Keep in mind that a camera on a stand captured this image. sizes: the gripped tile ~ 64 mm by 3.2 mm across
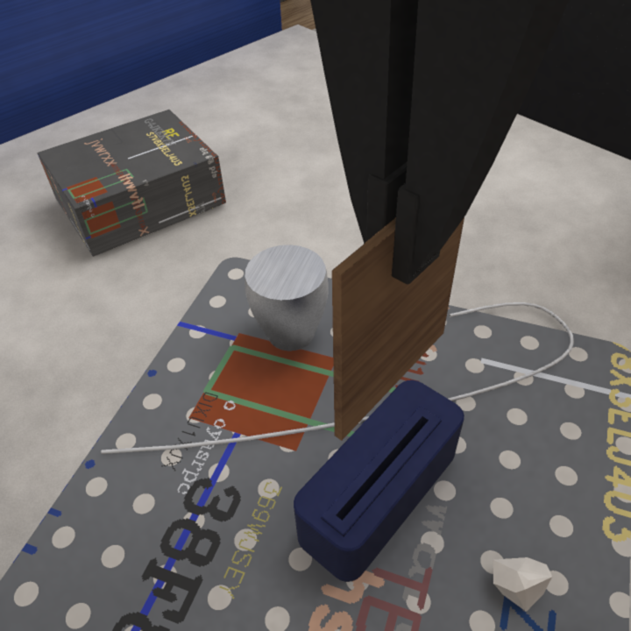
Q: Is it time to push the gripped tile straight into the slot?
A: Yes. It's lined up and straight, so push it straight in.

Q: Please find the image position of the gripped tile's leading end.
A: (392, 381)

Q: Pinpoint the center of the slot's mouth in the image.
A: (384, 465)

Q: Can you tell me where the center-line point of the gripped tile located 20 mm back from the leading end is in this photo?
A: (396, 346)

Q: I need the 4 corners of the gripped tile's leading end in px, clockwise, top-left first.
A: (436, 329), (443, 333), (341, 441), (334, 436)

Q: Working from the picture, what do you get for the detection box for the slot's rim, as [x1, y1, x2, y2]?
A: [335, 416, 428, 520]

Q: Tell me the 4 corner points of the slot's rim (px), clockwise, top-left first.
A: (422, 416), (428, 420), (342, 520), (335, 515)

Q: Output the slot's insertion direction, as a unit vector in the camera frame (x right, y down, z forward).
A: [0.03, 0.68, 0.73]

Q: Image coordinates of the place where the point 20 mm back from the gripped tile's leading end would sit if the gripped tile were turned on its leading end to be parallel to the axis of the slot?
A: (396, 346)

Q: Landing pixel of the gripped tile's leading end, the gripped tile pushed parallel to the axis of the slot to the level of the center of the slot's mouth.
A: (384, 465)
